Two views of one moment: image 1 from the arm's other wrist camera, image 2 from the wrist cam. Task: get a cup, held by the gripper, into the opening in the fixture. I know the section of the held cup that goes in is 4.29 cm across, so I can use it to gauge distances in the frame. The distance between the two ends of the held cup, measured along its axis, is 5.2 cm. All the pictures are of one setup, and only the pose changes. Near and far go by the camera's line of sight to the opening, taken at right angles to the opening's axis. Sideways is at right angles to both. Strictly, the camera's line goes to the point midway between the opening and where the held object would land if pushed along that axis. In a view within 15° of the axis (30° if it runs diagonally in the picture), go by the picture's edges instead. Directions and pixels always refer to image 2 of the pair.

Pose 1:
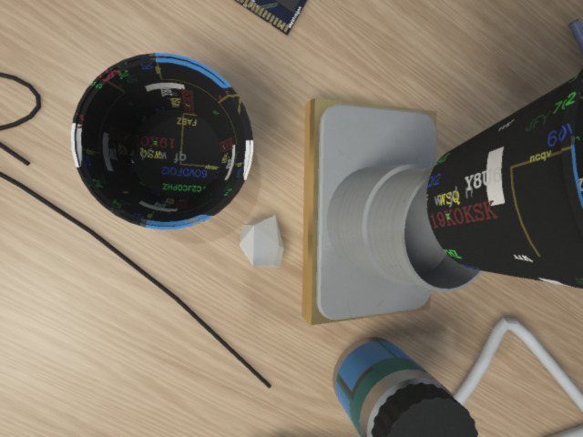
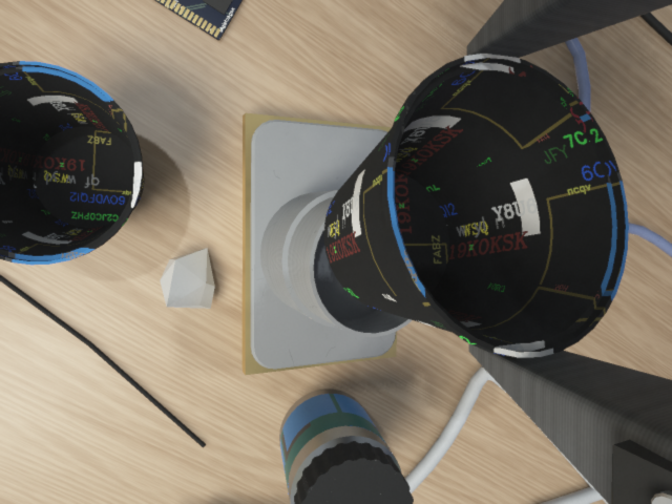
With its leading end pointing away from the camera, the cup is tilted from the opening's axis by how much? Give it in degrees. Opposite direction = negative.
2
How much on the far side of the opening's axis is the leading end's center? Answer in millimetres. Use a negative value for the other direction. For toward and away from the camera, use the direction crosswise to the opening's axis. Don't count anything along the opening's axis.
-4.4
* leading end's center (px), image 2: [390, 238]

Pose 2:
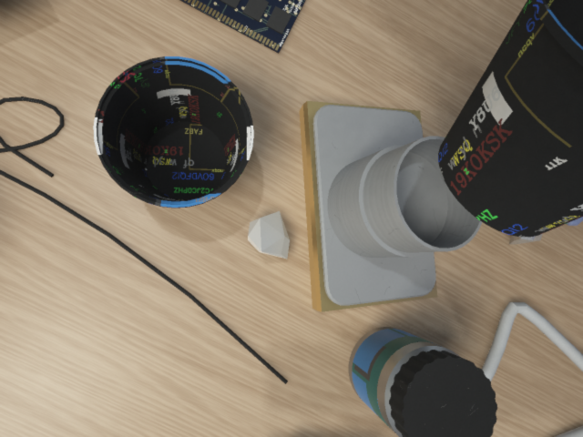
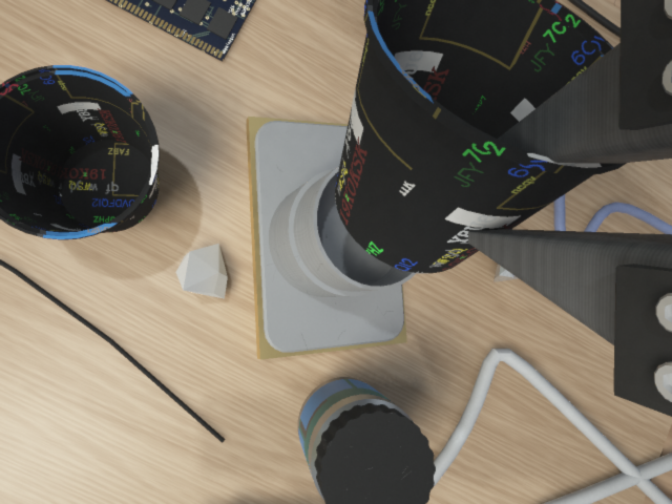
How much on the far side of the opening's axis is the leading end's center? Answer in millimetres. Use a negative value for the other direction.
-7.1
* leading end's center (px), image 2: [407, 207]

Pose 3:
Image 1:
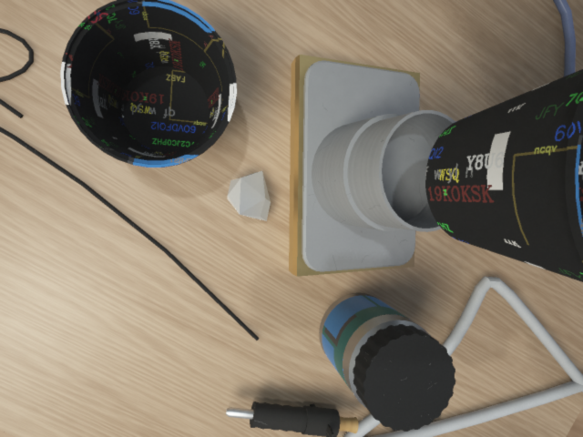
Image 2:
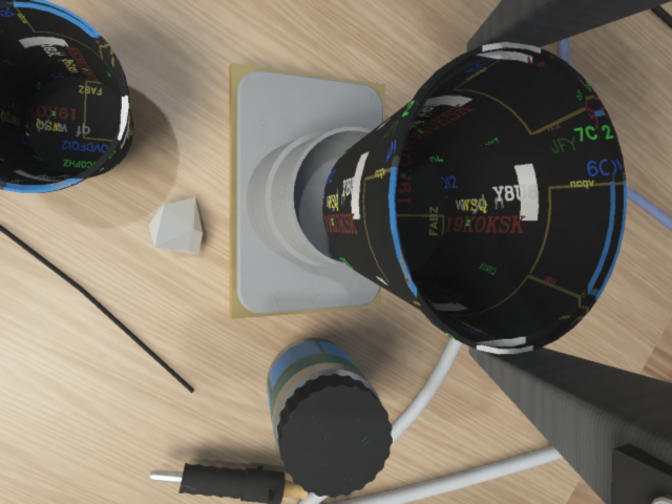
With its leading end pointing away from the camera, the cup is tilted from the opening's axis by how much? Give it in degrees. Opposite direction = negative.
0
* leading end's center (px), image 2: [388, 208]

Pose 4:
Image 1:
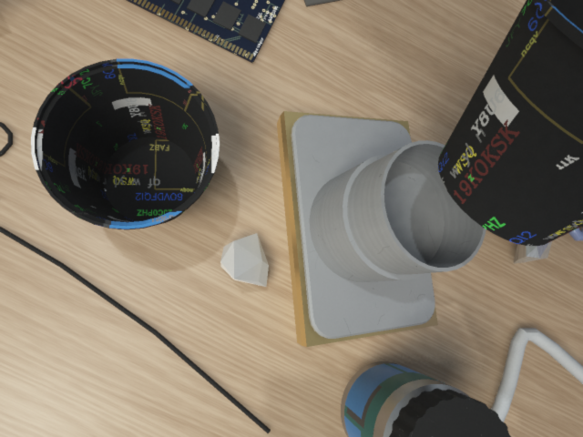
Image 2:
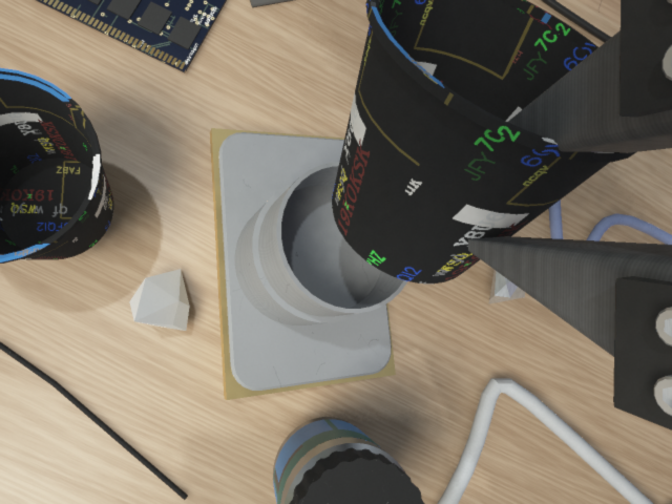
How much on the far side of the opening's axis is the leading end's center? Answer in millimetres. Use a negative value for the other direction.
7.3
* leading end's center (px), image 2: [405, 219]

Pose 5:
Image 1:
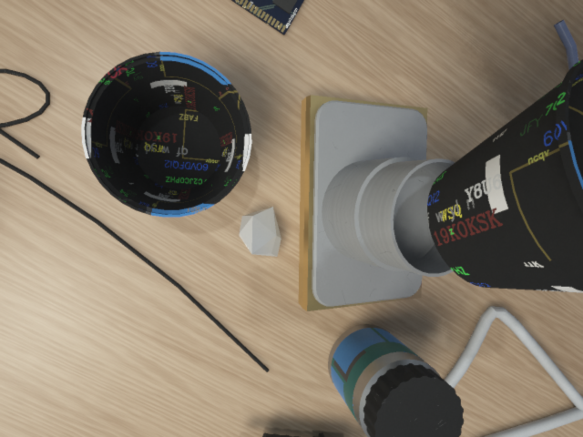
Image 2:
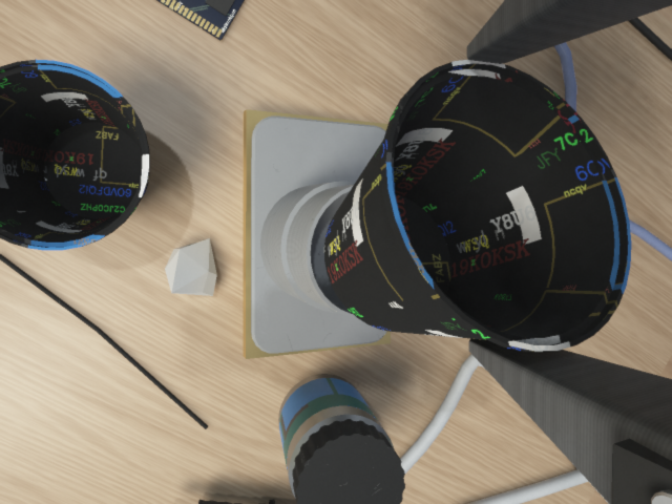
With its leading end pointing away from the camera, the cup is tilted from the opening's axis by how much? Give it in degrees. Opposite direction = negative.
3
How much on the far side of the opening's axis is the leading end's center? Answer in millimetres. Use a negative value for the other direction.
-6.0
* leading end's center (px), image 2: [391, 258]
